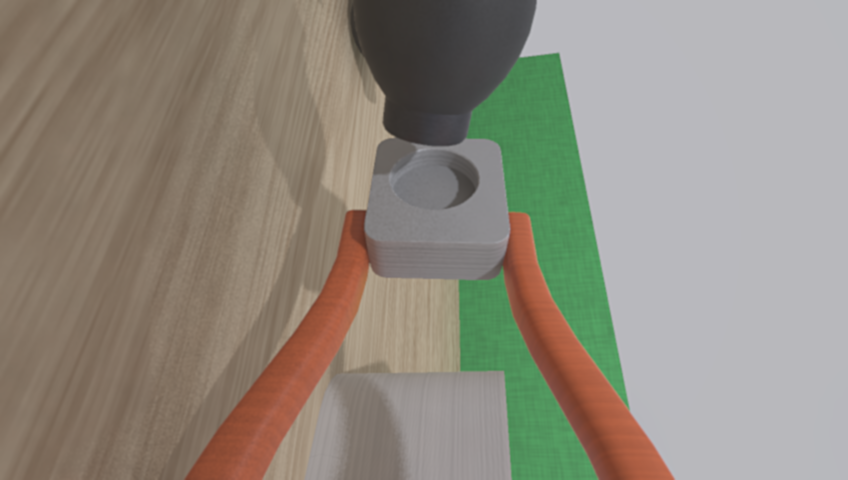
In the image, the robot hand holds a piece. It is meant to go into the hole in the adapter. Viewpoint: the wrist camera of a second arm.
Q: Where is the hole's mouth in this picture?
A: (434, 176)
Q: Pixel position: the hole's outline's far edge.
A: (434, 148)
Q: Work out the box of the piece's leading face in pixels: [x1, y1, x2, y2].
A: [383, 118, 464, 146]
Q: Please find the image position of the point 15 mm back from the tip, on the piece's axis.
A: (434, 69)
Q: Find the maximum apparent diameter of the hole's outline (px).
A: 88
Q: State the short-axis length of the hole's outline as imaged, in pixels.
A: 60
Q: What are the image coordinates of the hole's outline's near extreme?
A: (434, 209)
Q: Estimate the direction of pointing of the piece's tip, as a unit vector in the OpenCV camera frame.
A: [-0.15, 0.85, 0.51]
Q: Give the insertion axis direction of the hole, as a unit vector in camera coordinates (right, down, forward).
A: [0.01, 0.64, 0.77]
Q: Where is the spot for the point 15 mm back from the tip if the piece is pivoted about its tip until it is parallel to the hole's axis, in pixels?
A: (423, 76)
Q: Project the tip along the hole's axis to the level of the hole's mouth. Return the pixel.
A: (424, 177)
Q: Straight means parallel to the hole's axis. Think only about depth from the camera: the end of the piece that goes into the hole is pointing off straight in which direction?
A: Toward the camera
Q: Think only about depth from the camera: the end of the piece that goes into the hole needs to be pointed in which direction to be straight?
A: Away from the camera
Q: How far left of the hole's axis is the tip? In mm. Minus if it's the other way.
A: 2.6
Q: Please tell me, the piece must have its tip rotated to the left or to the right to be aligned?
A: To the right.
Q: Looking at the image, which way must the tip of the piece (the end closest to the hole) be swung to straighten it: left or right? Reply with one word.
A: right
